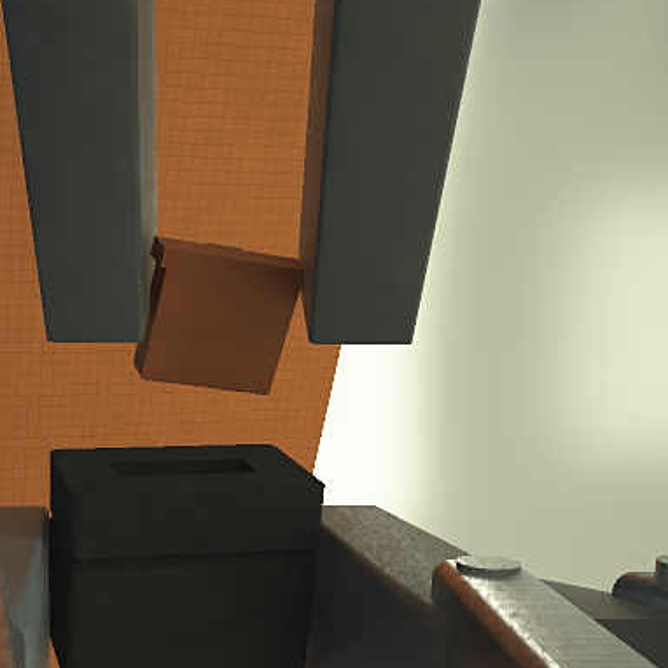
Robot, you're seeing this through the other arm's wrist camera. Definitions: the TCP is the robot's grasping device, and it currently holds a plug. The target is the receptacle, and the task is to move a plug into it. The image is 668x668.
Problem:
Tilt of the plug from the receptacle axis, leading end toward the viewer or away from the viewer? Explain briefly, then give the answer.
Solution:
If it were straight, the plug would be seen about 78° from end-on
It's seen about 71° from end-on
Its rear end leans 78 - 71 = 7° toward the viewer, so its leading end points away from the viewer
Answer: away
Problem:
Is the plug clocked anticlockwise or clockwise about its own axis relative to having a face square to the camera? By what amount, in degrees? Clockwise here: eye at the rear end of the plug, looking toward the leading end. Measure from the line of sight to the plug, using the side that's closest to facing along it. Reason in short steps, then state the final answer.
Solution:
Across its leading end, its midline runs from (136, 372) to (262, 388)
Square to the camera, that would run from (135, 364) to (265, 397)
So it's rolled about 20° anticlockwise
Answer: anticlockwise, 20 degrees
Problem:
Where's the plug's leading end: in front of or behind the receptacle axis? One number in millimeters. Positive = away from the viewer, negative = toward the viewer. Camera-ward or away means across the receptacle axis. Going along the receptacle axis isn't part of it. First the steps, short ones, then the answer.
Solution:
Leading end at (200, 380), receptacle at (181, 467)
Gap along the axis ≈ 8.6 mm
Pushed straight in, it lands at (195, 453)
Its miss has a component of 14.1 px away from the viewer
Scale that way ≈ 2.52 px/mm
Offset = 14.1 / 2.52 = 5.6 mm
Answer: 5.6
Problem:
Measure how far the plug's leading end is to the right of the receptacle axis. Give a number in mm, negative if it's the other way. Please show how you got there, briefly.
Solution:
Leading end at (200, 380), receptacle at (181, 467)
Gap along the axis ≈ 8.6 mm
Pushed straight in, it lands at (195, 453)
Its miss has a component of 12.7 px to the right
Scale that way ≈ 8.91 px/mm
Offset = 12.7 / 8.91 = 1.4 mm
Answer: 1.4
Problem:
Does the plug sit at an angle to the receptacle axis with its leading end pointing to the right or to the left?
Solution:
left
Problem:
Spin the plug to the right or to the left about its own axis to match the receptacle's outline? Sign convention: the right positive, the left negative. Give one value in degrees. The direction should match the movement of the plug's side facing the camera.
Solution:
0
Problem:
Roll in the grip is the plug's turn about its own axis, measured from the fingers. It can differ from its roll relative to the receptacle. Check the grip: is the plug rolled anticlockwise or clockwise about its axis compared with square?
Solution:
anticlockwise
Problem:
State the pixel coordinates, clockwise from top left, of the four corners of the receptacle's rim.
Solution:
(107, 462), (241, 458), (257, 472), (117, 476)
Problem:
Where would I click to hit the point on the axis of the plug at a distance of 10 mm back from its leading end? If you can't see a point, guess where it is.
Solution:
(222, 295)
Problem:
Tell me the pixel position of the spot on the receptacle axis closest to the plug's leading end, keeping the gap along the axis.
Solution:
(186, 390)
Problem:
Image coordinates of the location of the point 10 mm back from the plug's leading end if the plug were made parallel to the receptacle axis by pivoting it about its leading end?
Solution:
(206, 290)
